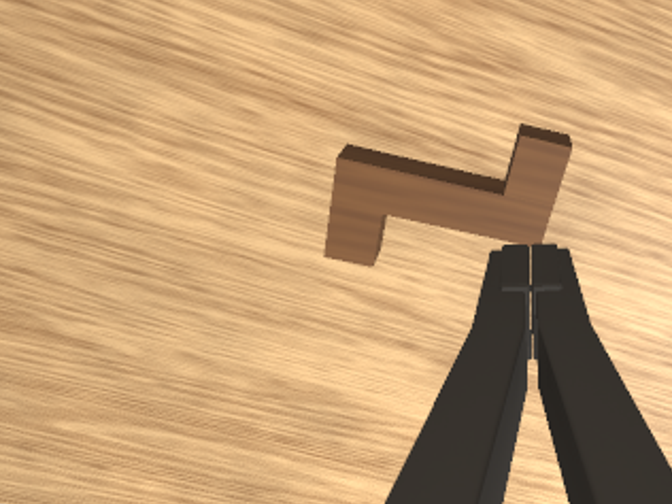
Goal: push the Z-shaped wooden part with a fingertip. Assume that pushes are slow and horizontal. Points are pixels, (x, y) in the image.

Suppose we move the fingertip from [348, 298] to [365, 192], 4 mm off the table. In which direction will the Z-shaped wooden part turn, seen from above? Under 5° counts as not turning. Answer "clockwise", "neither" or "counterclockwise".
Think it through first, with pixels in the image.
In the image, it goes mostly up.
The center of mass is at [444, 196].
The push's line passes left of the center of mass.
Pushing up, left of the center of mass, turns it clockwise.
Answer: clockwise
